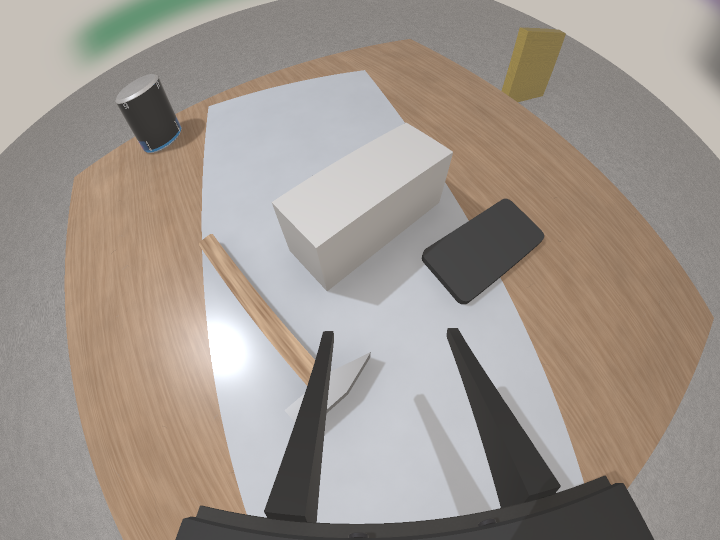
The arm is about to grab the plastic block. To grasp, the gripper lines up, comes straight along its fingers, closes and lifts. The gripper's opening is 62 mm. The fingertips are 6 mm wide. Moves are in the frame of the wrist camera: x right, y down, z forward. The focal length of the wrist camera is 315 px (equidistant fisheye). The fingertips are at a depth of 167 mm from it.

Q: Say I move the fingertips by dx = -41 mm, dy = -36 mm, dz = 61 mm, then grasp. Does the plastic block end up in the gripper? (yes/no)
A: no

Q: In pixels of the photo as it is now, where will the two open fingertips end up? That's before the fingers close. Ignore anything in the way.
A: (284, 268) and (368, 267)

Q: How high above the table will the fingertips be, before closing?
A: 61 mm

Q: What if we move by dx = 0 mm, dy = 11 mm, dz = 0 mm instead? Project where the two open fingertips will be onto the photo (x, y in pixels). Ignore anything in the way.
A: (334, 354) and (446, 351)

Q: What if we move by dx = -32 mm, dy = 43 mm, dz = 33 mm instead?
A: (291, 384) and (383, 385)

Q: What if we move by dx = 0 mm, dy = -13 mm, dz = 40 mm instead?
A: (338, 302) and (431, 300)

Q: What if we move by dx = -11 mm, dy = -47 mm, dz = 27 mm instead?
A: (319, 251) and (419, 249)

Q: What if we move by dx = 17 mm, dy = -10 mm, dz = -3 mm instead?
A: (366, 316) and (478, 313)

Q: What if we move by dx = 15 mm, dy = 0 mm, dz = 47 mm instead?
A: (361, 321) and (449, 318)

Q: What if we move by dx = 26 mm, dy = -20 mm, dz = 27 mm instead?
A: (379, 293) and (474, 291)

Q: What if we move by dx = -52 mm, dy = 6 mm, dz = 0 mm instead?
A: (244, 341) and (353, 343)
